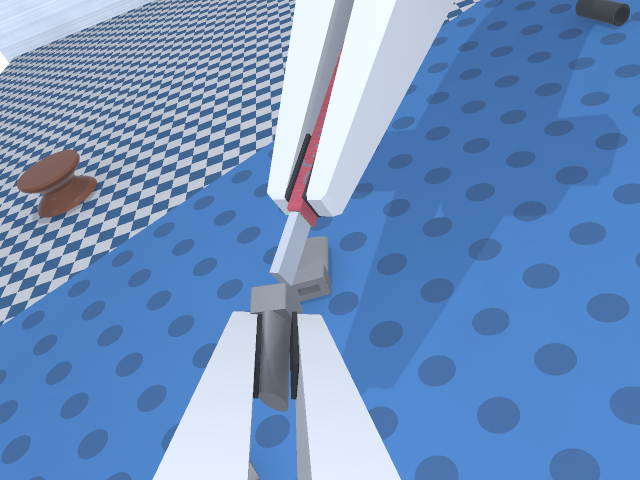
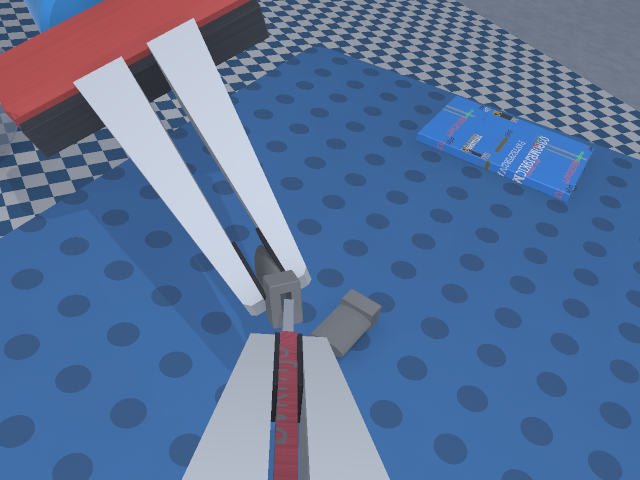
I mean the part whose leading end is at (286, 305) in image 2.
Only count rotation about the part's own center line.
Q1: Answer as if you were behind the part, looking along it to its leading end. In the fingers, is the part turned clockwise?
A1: no
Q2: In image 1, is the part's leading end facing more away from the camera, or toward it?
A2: away
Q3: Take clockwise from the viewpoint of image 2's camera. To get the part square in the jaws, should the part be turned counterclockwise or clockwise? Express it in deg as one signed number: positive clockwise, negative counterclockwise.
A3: -21
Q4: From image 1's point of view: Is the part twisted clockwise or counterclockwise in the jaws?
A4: counterclockwise
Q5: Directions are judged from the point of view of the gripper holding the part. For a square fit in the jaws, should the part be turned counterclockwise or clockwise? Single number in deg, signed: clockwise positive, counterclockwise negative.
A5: 21
